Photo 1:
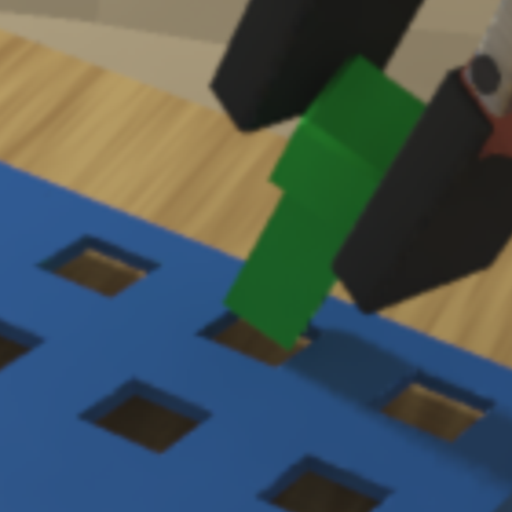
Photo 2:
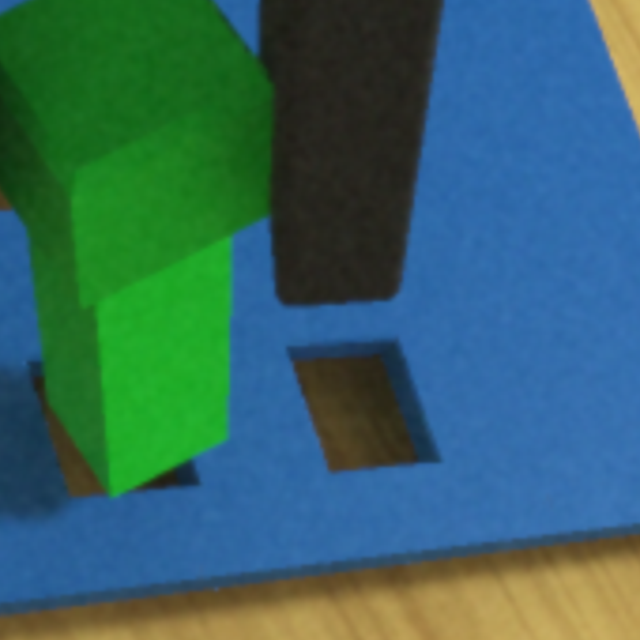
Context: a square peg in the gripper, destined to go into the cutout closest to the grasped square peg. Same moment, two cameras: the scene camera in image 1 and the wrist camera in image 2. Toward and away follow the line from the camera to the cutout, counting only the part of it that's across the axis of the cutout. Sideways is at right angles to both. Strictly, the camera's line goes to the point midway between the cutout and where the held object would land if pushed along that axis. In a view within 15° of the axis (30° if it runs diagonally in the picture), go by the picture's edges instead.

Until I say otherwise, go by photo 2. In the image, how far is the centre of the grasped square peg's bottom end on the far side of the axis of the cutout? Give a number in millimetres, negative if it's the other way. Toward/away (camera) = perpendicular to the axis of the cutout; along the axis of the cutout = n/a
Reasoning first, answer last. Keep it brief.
Photo 2: tip at (137, 425), cutout at (114, 422)
Photo 1: tip at (272, 305), cutout at (261, 331)
Let g be the gap along the axis, d the offset away from photo 2's camera, and s the offset to the right in photo 2
s ≈ 1.8 mm
In photo 2 it looks 1.1 mm out along the axis: 0.66 g + 0.75 d - 0.01 s = 1.1
In photo 1 it looks 4.0 mm out along the axis: 0.86 g - 0.07 d + 0.5 s = 4.0
Solving: g = 3.5 mm, d = -1.6 mm
Answer: -1.6
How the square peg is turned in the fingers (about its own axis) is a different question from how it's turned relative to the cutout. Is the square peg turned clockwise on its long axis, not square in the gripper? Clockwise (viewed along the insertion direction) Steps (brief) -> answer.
Across its tip, its midline runs from (87, 450) to (186, 400)
Square in the fingers, that would run from (80, 429) to (194, 421)
So it's rolled about 27° anticlockwise
Answer: no
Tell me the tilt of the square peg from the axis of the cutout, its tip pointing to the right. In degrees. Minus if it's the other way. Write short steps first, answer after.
Tip at (137, 425)
30 mm back along its center line: (124, 178)
If it were straight, that would be at (307, 213)
The difference has a component of 165.8 px to the left
At about 13.6 px/mm, that's 165.8 / 13.6 = 12.2 mm
Its tail end leans asin(12.2 / 30) = 24° that way, so its tip points to the right
Answer: +24
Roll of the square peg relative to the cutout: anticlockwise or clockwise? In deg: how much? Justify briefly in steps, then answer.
Across its tip, its midline runs from (87, 450) to (186, 400)
Matched to the cutout, that would run from (83, 444) to (190, 407)
So it's rolled about 9° anticlockwise
Answer: 9° anticlockwise
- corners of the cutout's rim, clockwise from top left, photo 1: (197, 333), (247, 298), (325, 329), (275, 366)
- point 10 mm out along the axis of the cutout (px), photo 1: (267, 270)
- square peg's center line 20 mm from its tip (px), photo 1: (321, 222)
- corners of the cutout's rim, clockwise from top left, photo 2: (27, 360), (153, 352), (198, 483), (72, 496)
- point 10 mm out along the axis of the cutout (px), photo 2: (161, 361)
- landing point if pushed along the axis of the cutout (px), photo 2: (121, 445)
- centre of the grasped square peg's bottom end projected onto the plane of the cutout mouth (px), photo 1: (270, 325)
